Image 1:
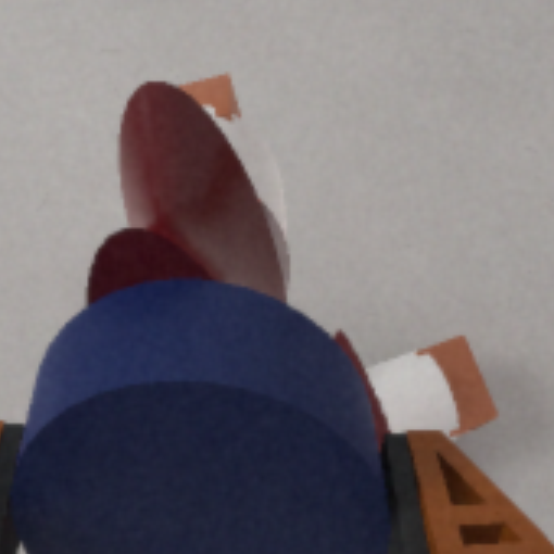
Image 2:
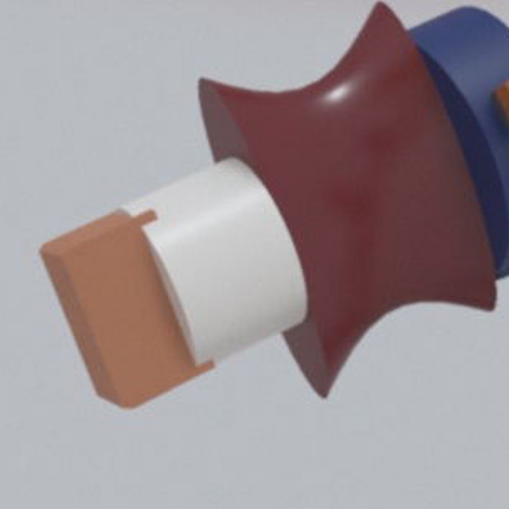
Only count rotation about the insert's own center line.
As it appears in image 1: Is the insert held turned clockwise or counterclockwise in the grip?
Counterclockwise
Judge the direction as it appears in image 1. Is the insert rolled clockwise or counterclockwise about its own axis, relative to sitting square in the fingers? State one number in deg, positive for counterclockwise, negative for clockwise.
16
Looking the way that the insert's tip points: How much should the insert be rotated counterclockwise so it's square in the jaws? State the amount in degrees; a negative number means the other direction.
-16
